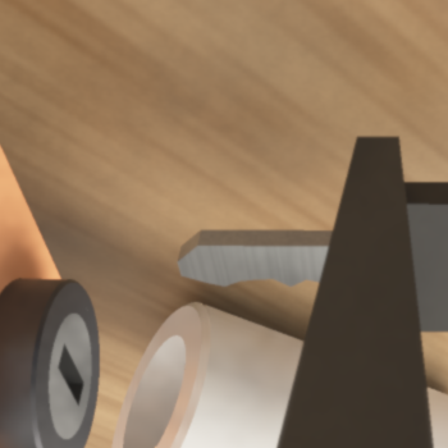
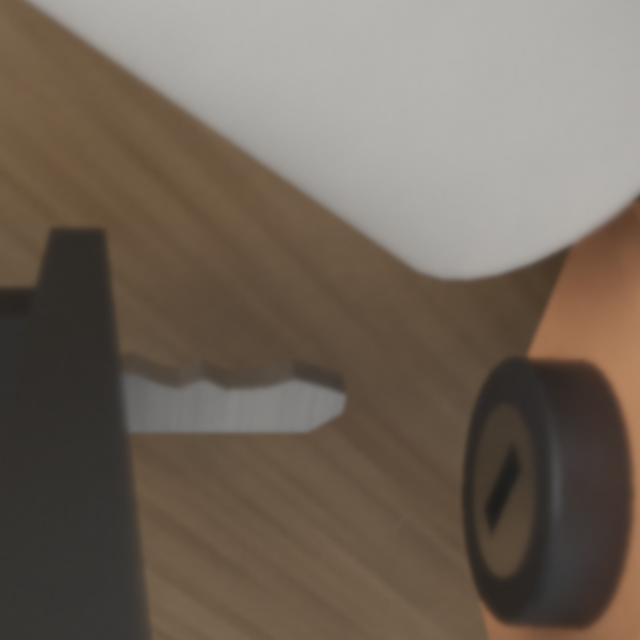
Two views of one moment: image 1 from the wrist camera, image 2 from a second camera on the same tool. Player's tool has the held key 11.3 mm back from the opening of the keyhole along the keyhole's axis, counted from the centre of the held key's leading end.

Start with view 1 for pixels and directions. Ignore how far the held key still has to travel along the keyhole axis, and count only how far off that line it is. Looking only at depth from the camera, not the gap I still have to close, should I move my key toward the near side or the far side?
Toward the near side.
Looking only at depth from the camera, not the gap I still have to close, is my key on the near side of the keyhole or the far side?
It's on the far side.
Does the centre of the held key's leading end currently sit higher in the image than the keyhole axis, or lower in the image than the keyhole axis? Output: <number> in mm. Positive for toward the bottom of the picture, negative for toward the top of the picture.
-14.0
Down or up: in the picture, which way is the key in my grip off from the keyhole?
up
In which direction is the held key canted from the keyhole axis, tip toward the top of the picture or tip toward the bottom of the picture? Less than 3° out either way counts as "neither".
neither
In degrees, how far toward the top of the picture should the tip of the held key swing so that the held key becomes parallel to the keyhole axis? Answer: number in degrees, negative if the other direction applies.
0
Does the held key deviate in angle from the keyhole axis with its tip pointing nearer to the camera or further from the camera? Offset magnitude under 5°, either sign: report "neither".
neither
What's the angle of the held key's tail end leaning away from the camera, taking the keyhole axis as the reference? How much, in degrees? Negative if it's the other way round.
-2
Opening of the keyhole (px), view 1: [71, 375]
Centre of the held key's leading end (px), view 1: [181, 260]
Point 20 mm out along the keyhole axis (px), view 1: [242, 377]
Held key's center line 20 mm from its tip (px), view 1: [342, 261]
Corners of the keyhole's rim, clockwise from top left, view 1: [63, 343], [83, 383], [78, 406], [57, 367]
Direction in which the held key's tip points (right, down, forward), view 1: [-1.00, -0.01, 0.00]
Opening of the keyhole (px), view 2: [502, 490]
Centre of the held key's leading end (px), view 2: [342, 393]
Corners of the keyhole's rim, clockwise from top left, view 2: [513, 439], [522, 469], [491, 538], [484, 509]
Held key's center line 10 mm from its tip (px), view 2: [237, 392]
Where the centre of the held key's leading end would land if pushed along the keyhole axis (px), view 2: [460, 398]
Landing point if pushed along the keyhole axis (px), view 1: [89, 259]
